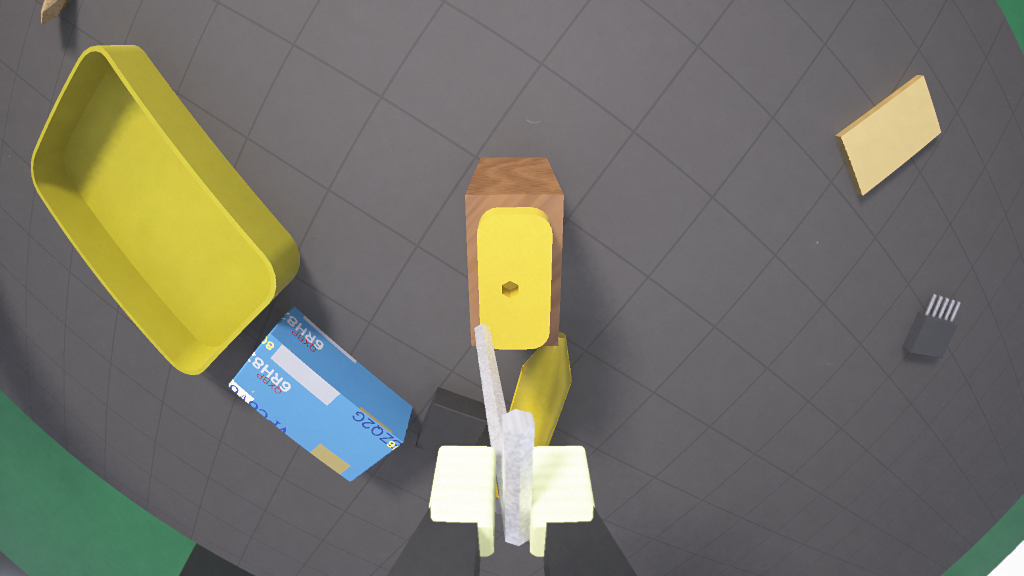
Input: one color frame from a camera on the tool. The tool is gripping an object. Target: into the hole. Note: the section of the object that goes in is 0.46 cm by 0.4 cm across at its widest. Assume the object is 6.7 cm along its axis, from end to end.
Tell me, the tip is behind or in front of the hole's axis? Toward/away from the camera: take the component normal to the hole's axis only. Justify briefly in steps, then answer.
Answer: Tip at (482, 330), hole at (510, 289)
Gap along the axis ≈ 12.9 mm
Pushed straight in, it lands at (484, 309)
Its miss has a component of 21.3 px away from the viewer
Scale that way ≈ 3.15 px/mm
Offset = 21.3 / 3.15 = 6.8 mm
So: Behind
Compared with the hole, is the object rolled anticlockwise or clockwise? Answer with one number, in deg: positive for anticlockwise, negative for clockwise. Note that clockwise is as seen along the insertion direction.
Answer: 0
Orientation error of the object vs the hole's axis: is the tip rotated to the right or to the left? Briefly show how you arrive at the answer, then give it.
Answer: Tip at (482, 330)
50 mm back along its center line: (505, 463)
If it were straight, that would be at (467, 464)
The difference has a component of 37.6 px to the right
At about 5.56 px/mm, that's 37.6 / 5.56 = 6.8 mm
Its tail end leans asin(6.8 / 50) = 8° that way, so its tip points to the left
So: Left
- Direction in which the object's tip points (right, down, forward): [-0.14, -0.41, 0.90]
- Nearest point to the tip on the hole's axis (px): (509, 309)
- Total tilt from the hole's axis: 8 deg
